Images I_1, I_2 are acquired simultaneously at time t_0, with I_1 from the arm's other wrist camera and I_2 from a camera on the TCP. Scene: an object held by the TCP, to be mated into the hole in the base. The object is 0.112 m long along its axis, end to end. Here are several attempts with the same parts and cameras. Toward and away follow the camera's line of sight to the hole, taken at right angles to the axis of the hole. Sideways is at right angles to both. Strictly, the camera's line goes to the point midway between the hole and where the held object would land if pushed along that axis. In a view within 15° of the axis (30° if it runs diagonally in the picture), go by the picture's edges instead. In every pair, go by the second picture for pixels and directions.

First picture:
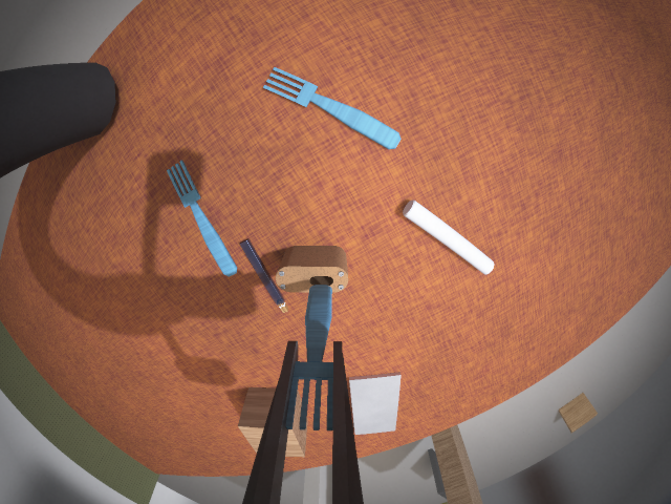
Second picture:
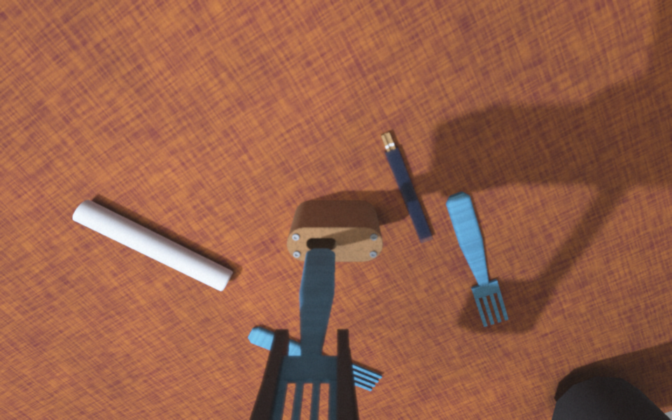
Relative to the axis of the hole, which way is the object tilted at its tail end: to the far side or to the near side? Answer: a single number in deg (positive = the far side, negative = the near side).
0.0
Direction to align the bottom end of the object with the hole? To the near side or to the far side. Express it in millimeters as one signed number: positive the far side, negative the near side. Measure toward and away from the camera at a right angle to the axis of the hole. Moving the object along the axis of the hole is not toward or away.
0.0
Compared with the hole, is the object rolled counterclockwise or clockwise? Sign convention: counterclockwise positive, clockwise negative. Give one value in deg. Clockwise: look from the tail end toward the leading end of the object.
0.0
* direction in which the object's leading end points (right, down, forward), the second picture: [0.00, -0.40, 0.92]

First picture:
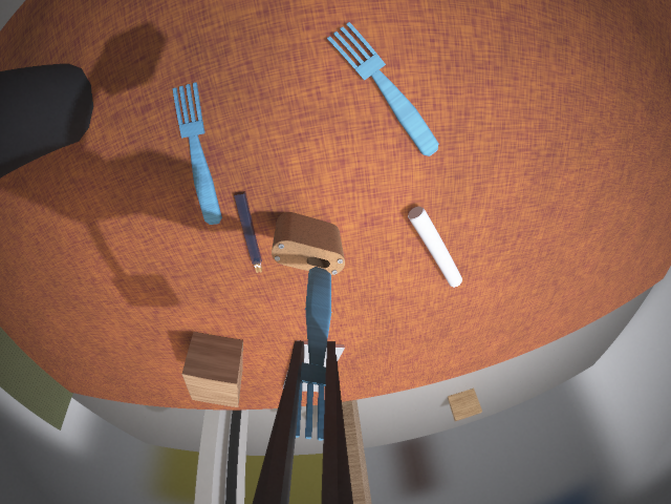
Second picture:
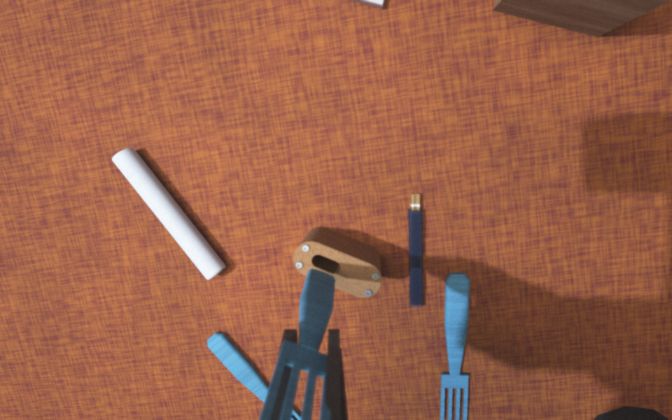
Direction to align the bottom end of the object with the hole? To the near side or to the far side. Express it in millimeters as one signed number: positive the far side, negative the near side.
-2.6
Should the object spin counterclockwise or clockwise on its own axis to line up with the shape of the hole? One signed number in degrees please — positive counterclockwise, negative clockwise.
0.3
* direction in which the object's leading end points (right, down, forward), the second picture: [0.01, -0.18, 0.98]

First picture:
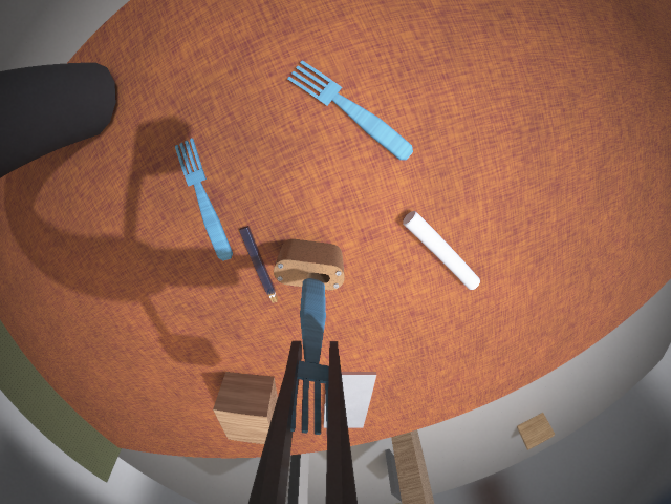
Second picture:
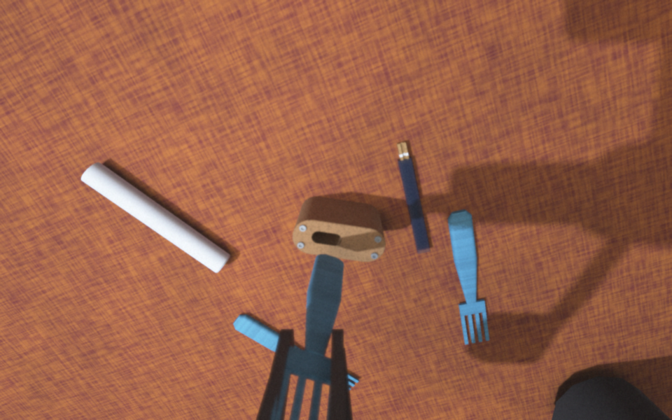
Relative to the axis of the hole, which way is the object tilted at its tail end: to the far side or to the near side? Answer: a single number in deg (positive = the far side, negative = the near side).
-2.2
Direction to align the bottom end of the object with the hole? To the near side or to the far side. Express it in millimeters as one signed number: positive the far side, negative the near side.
-5.0
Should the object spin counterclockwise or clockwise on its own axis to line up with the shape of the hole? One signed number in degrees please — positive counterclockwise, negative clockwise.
9.1
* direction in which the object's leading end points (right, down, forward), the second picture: [0.05, -0.33, 0.94]

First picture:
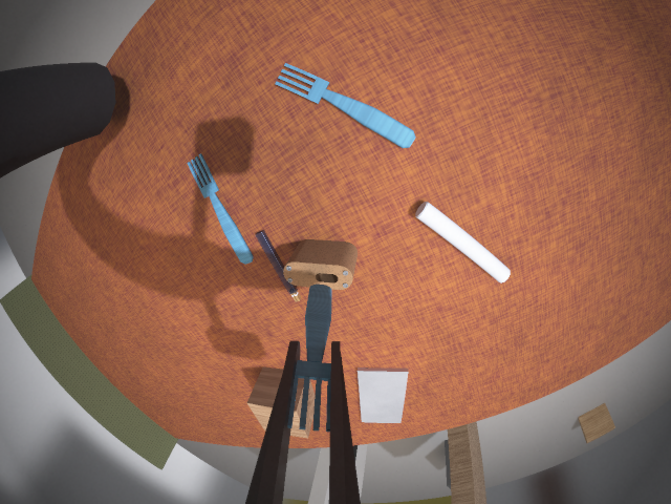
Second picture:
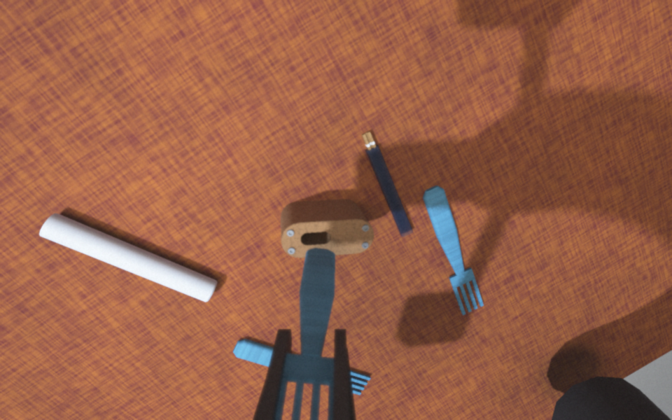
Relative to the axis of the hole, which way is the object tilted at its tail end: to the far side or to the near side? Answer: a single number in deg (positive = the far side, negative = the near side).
2.7
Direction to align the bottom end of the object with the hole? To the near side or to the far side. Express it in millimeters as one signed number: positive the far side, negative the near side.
-1.9
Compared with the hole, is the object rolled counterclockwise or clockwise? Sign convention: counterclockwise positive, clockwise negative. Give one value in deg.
-7.4
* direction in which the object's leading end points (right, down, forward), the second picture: [0.00, -0.40, 0.92]

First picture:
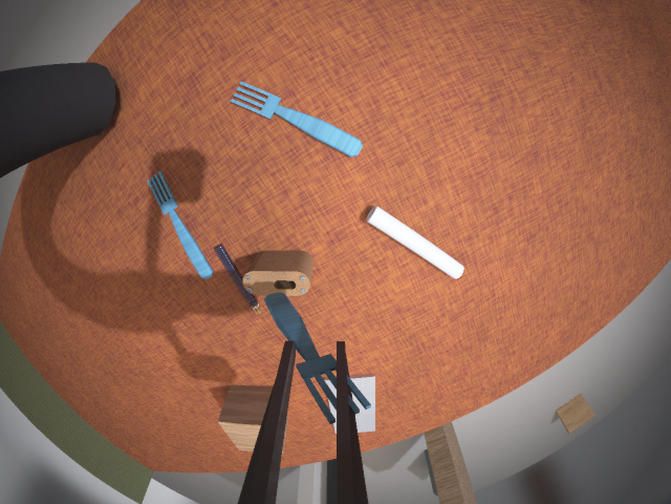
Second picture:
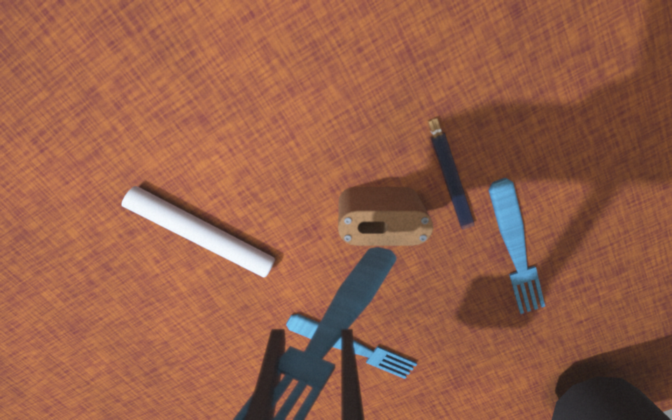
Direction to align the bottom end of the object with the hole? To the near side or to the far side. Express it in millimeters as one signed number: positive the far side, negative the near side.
-4.2
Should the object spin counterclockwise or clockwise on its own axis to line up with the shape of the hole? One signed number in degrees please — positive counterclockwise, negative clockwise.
0.0
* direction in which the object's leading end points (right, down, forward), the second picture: [0.44, -0.41, 0.80]

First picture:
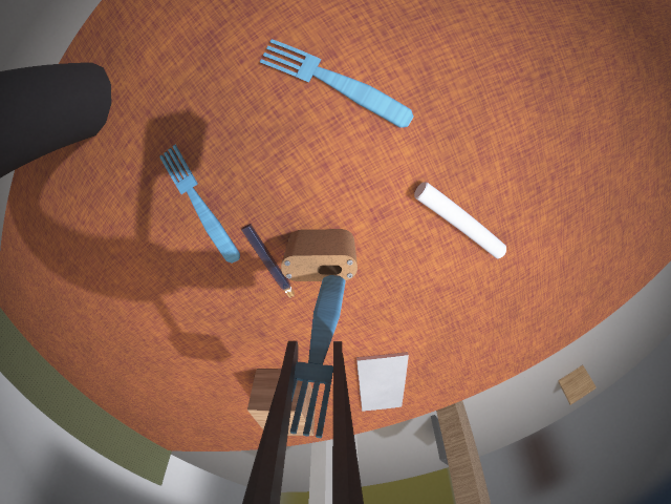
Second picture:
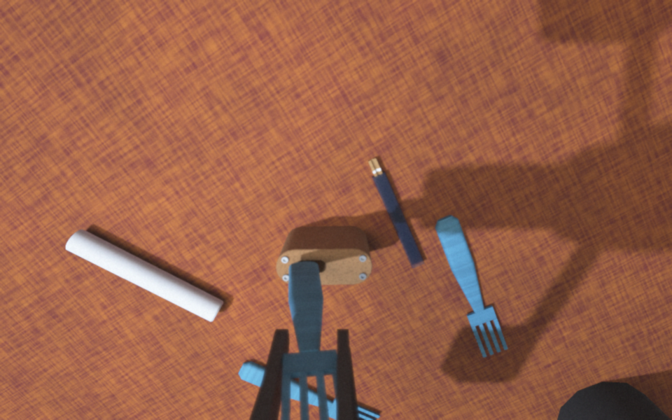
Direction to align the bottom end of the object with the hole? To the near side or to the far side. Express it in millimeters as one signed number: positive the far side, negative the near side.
2.5
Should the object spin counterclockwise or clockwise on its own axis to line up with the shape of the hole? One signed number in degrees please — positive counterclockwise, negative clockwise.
1.0
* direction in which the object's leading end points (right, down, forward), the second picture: [-0.13, -0.27, 0.95]
